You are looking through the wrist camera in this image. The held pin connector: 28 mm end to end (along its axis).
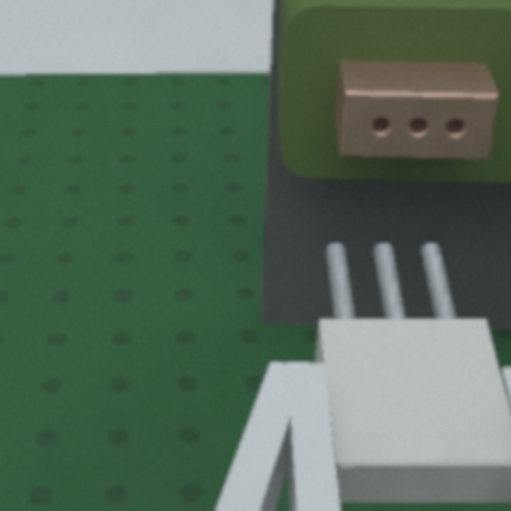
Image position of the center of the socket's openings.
(418, 127)

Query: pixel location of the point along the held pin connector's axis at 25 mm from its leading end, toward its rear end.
(421, 458)

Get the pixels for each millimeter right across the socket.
7.4

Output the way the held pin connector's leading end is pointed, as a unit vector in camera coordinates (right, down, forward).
[-0.01, -0.57, 0.82]

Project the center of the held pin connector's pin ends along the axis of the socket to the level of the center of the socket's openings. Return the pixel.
(352, 83)

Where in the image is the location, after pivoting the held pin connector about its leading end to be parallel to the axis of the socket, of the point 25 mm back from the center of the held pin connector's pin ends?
(415, 427)

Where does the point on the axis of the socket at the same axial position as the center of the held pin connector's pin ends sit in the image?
(464, 300)

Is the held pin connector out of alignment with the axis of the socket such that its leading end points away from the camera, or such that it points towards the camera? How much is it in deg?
Towards, 10°

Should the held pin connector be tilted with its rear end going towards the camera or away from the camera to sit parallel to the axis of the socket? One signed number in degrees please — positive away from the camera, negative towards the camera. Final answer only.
-10

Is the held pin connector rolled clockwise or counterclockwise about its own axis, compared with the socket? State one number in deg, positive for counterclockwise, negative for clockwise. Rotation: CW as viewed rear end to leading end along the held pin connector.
0

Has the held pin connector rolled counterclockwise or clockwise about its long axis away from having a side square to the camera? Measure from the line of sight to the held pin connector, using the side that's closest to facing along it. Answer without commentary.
Clockwise

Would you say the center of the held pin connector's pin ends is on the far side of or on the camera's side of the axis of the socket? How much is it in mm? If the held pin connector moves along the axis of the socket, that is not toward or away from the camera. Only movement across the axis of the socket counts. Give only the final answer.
Camera's side, 9 mm

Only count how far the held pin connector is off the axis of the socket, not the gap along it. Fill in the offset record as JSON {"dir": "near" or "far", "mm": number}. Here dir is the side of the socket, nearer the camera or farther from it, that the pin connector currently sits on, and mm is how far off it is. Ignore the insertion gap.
{"dir": "near", "mm": 9}
